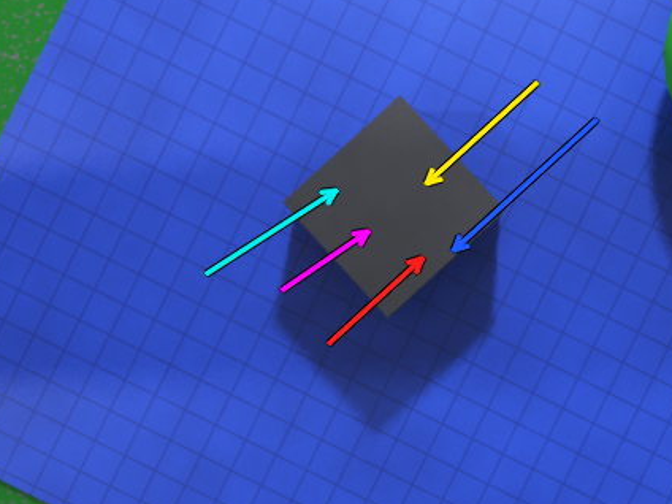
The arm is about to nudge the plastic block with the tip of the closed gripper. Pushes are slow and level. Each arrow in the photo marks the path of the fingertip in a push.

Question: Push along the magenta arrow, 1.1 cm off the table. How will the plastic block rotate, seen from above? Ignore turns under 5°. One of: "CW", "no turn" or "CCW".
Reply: no turn
